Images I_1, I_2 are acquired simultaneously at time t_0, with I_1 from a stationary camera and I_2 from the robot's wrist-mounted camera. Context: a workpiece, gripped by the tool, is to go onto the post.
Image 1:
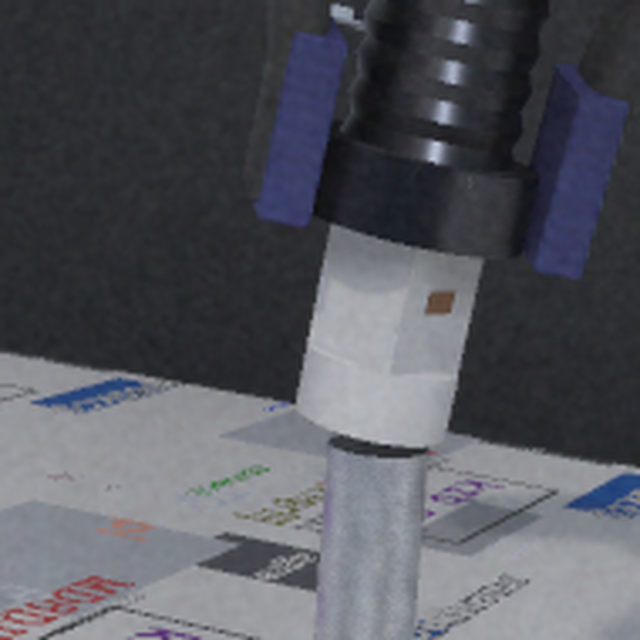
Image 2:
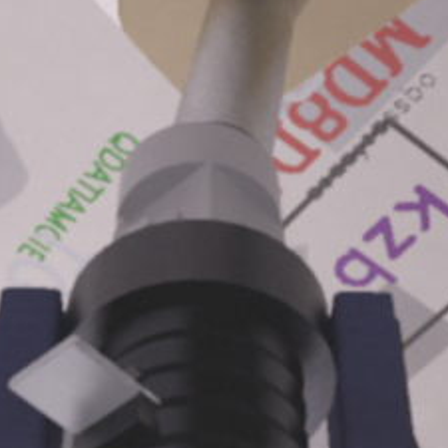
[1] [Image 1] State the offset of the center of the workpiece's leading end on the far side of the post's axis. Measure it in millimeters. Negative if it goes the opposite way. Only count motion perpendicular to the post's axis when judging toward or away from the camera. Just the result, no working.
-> -1.5
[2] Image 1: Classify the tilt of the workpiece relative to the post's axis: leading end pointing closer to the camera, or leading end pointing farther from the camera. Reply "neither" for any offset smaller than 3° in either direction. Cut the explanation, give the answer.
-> neither
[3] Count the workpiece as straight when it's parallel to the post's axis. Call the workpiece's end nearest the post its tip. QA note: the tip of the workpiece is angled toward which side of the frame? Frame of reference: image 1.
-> Left
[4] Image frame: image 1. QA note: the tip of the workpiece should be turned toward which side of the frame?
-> Right
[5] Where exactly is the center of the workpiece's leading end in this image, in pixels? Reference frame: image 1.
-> (369, 423)
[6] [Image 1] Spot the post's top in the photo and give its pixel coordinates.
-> (378, 445)
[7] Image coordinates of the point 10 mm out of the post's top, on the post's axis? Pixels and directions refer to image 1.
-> (384, 375)
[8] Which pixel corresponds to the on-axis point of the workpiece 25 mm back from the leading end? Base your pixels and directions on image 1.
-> (407, 246)
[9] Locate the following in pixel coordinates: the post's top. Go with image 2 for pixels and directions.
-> (216, 168)
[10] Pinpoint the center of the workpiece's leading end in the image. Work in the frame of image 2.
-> (199, 188)
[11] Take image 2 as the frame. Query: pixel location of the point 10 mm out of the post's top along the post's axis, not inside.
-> (206, 209)
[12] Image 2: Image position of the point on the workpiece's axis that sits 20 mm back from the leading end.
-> (198, 283)
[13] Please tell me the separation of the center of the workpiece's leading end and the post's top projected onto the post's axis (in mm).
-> 3.4
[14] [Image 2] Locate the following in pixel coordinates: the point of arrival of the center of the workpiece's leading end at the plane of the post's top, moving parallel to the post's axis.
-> (202, 175)
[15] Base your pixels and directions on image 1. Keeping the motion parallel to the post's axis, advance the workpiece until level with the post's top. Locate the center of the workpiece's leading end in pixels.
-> (367, 446)
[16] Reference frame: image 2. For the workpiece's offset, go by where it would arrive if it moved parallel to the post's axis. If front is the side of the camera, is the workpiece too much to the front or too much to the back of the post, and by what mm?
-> Too much to the back, 1.5 mm.
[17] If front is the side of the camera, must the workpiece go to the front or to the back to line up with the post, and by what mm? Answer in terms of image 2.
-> To the front, 1.5 mm.
